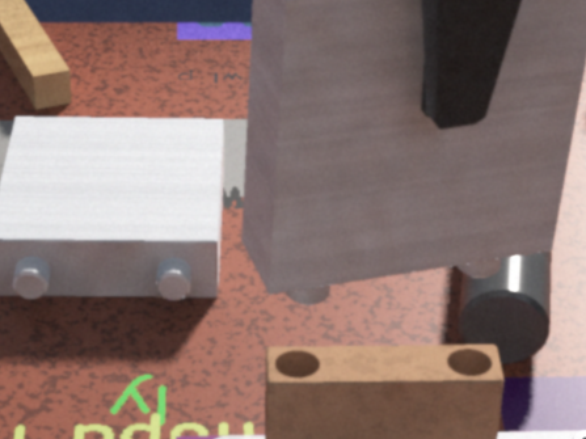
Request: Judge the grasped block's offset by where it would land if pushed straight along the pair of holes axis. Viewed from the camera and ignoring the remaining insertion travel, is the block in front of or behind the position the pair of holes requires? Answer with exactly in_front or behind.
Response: in_front
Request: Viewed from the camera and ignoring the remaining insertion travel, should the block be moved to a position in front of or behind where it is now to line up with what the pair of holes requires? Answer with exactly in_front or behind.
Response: behind
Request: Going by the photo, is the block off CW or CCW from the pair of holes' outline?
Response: It's off 16.1° CCW.
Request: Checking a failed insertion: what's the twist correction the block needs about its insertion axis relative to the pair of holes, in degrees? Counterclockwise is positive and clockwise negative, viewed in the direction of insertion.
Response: -16.1°
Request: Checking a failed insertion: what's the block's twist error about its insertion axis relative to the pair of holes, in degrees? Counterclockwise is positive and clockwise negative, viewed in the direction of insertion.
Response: 16.1°
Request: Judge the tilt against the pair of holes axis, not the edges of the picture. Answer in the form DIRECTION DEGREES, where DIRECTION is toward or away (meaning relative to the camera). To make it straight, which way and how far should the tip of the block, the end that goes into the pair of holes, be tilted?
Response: toward 2.4
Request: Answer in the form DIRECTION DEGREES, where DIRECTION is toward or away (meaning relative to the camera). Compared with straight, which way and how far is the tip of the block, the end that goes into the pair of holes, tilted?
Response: away 2.4
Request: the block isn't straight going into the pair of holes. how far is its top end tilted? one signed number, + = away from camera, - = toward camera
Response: -2.4°
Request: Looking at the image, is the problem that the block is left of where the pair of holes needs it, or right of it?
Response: It's right of it.
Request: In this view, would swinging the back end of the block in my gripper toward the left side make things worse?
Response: No
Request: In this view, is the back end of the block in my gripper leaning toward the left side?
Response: No
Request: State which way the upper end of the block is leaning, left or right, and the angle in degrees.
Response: Right, 2.5 degrees
